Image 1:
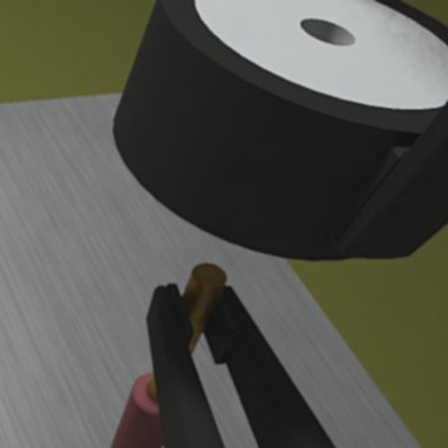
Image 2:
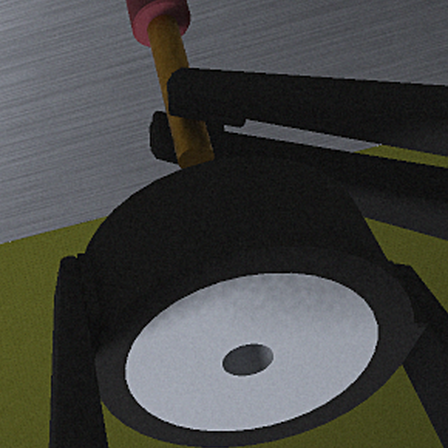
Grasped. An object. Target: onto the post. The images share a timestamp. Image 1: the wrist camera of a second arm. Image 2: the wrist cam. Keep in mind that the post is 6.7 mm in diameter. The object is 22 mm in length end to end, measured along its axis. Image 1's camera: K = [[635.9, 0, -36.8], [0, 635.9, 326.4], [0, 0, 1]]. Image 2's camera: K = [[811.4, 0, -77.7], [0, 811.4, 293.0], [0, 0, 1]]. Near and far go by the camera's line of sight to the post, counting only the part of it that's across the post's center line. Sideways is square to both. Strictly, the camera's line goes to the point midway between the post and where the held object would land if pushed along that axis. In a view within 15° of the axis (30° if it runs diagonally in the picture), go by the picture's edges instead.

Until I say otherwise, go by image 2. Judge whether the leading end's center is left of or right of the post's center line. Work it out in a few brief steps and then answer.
Leading end at (215, 265), post at (196, 162)
Gap along the axis ≈ 25.3 mm
Pushed straight on, it lands at (190, 163)
Its miss has a component of 6.7 px left
Scale that way ≈ 5.52 px/mm
Offset = 6.7 / 5.52 = 1.2 mm
Answer: left

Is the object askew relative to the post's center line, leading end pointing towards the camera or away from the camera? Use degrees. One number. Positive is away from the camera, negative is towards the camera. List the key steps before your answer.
If it were straight, the object would be seen about 53° from end-on
It's seen about 46° from end-on
Its back end leans 53 - 46 = 7° towards the camera, so its leading end points away from the camera
Answer: 7

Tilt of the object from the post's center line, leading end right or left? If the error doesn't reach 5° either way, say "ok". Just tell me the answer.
ok

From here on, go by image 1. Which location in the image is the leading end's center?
(251, 161)

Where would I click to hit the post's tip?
(210, 272)

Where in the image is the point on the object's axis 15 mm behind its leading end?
(301, 76)

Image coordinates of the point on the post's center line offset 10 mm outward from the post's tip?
(226, 234)

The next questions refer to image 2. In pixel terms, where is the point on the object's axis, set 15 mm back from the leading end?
(237, 329)

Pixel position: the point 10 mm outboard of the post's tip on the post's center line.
(206, 200)

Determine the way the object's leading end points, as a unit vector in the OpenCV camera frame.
[0.03, -0.70, 0.71]

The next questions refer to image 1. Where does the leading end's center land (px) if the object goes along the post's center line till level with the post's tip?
(207, 268)

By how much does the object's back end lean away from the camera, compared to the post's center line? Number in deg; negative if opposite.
5

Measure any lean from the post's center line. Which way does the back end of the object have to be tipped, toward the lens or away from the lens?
Toward the lens
